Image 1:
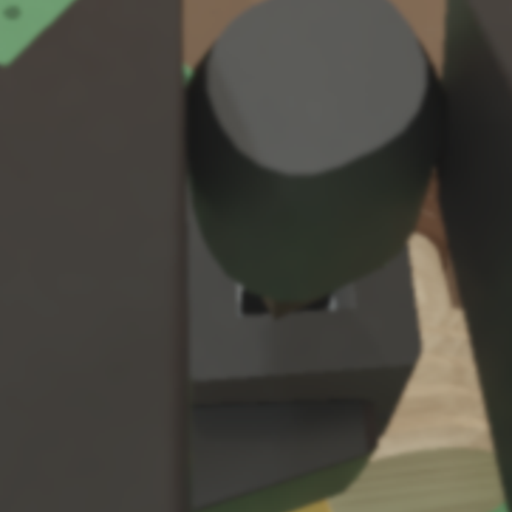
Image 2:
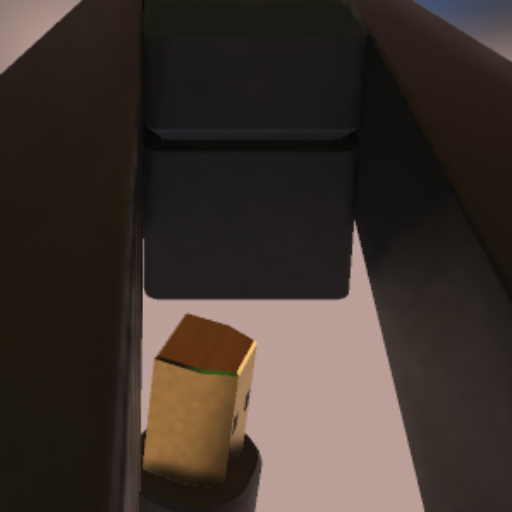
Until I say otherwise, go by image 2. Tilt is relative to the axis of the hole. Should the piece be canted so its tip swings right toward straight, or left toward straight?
Left

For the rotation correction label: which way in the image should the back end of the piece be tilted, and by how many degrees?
Right, 5°

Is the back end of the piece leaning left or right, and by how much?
Left, 5°

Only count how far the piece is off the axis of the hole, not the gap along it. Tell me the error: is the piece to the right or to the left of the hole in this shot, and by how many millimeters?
To the left, 2.5 millimeters

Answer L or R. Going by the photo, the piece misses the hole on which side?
L

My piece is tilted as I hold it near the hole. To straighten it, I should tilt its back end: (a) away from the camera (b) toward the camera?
a

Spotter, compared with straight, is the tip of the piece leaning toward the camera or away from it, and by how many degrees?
Away from the camera, 4°

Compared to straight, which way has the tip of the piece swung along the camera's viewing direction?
Away from the camera
